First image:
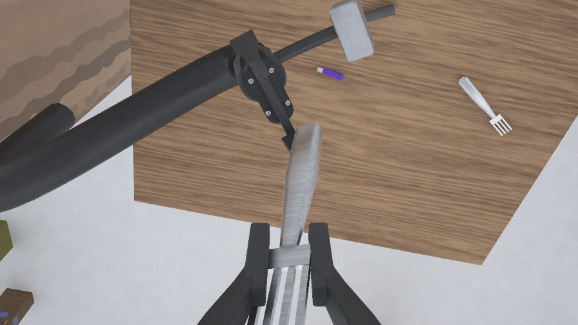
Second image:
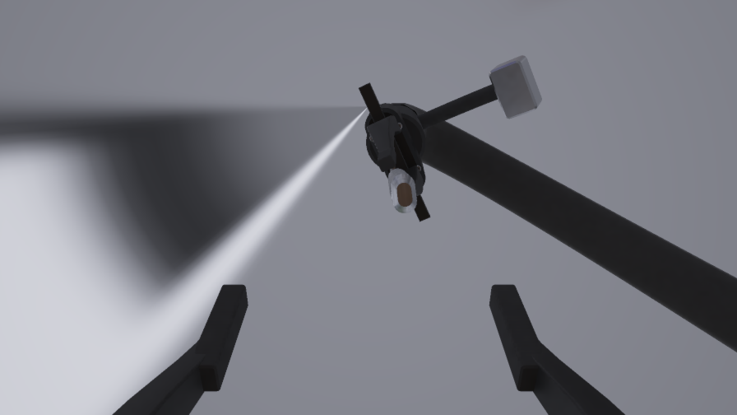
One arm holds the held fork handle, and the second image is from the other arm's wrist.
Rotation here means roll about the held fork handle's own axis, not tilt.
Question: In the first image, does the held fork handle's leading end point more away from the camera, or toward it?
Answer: away
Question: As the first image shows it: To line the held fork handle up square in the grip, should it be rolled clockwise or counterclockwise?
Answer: clockwise
